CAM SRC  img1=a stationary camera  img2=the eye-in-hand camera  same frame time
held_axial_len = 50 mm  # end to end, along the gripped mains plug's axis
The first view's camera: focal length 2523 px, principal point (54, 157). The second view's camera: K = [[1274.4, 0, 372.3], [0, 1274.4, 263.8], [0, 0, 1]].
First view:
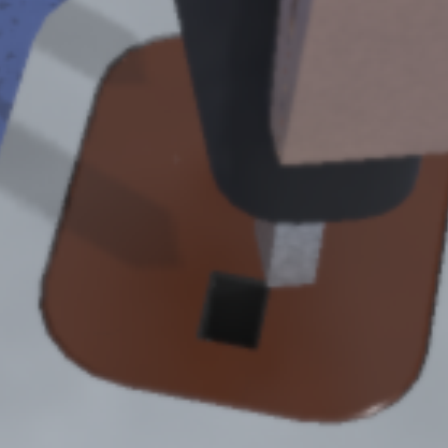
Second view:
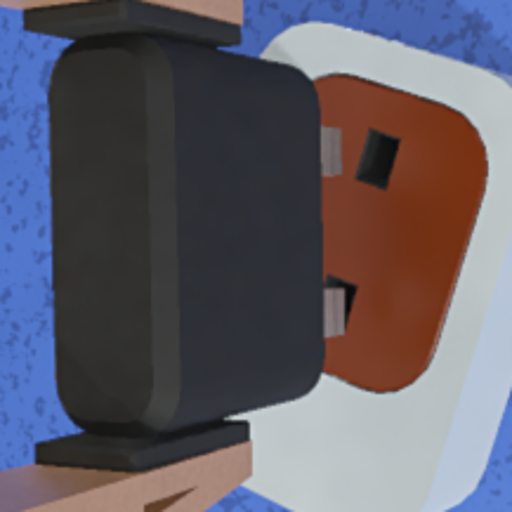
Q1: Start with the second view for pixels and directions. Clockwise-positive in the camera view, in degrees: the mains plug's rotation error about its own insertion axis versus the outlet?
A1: -20°

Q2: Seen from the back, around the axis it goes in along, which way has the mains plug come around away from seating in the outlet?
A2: Counterclockwise

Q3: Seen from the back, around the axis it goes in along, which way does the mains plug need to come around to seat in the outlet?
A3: Clockwise
